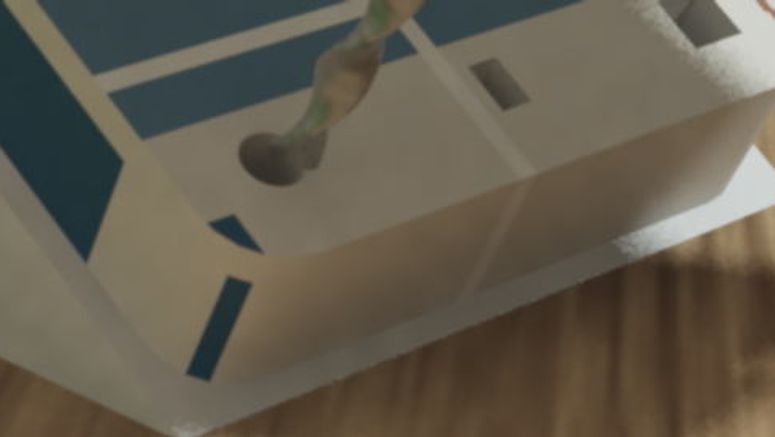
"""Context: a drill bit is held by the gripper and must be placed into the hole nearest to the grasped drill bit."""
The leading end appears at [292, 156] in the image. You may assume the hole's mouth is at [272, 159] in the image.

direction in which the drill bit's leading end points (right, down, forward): [-0.48, 0.54, 0.69]
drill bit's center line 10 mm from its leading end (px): [339, 80]
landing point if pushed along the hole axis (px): [287, 168]
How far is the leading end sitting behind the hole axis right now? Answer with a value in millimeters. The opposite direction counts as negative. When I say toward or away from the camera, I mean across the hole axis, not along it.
0
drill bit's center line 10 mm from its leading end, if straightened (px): [327, 75]
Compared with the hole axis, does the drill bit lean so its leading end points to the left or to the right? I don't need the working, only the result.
left
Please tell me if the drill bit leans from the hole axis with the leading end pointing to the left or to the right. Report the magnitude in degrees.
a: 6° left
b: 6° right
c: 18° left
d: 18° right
a
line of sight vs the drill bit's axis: 45°
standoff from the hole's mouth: 2 mm
